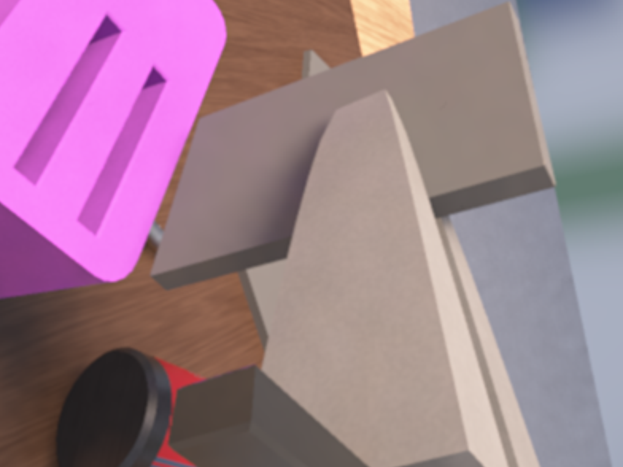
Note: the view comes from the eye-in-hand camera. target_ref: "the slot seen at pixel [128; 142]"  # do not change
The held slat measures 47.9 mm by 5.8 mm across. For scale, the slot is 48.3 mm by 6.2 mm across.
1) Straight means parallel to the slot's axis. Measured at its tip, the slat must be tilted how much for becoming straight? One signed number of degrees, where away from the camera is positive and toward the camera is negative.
+5.0°
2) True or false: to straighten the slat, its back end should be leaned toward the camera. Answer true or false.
true
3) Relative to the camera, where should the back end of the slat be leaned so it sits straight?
Toward the camera
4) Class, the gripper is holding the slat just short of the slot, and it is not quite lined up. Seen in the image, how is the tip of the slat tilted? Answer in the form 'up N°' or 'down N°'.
down 4.8°
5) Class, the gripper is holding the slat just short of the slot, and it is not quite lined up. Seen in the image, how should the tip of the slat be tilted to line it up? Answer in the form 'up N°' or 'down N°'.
up 4.8°
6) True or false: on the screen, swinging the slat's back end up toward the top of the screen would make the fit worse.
True
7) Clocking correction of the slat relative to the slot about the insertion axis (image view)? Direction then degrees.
CCW 2.0 deg
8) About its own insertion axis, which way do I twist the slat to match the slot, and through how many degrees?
Counterclockwise, through 2.0 degrees.
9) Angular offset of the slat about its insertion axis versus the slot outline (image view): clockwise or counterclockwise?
clockwise
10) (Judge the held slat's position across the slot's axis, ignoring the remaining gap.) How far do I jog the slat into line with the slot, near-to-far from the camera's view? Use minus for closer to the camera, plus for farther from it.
-3.7 mm
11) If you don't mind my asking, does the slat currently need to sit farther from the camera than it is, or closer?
closer
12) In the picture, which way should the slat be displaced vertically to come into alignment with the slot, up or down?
Up
